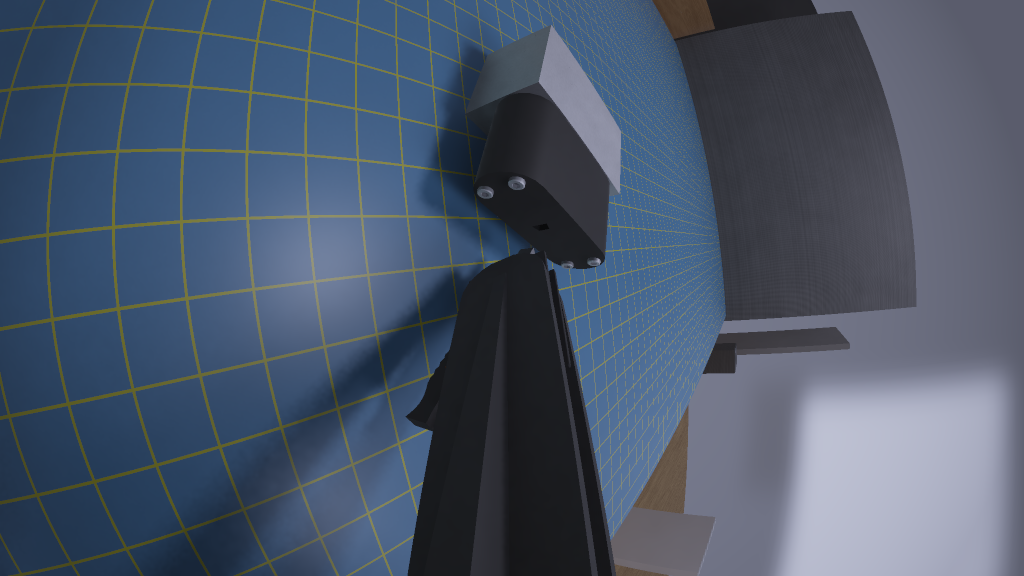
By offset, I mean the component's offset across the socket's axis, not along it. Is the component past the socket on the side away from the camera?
Yes

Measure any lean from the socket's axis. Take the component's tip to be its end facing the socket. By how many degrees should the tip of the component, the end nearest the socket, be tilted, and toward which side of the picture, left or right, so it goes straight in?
15.9° to the left

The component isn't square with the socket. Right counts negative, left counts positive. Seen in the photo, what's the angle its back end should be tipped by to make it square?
-15.9°

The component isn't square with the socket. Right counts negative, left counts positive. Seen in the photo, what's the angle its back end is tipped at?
15.9°

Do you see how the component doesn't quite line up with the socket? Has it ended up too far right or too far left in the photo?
It's ended up too far left.

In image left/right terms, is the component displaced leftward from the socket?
Yes

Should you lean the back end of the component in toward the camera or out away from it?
away

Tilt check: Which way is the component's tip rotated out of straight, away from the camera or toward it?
The tip is rotated 19.6° away from the camera.

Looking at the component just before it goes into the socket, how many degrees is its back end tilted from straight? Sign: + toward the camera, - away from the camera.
+19.6°
